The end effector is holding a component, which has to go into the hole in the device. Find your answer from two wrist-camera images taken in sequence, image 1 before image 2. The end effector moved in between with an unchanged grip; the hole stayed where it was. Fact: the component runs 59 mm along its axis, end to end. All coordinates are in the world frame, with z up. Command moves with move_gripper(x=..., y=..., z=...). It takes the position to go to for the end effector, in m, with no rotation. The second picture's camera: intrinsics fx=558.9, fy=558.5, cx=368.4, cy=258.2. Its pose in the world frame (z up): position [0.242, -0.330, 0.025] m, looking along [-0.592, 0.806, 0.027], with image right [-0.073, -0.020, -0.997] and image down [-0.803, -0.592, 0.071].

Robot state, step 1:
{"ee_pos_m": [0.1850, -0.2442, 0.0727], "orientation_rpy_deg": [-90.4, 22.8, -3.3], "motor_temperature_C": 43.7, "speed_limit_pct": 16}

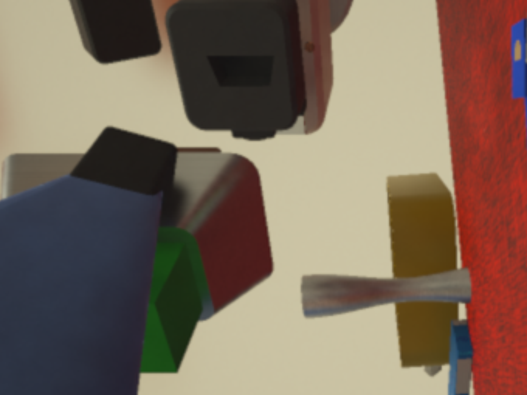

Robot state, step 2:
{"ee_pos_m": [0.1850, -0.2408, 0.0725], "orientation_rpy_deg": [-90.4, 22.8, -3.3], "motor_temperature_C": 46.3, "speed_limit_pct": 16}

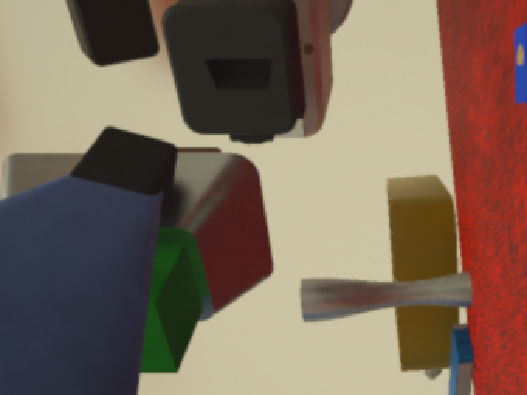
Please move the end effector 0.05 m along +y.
move_gripper(x=0.1850, y=-0.1908, z=0.0725)
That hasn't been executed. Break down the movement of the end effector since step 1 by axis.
[0.0000, 0.0034, -0.0002]
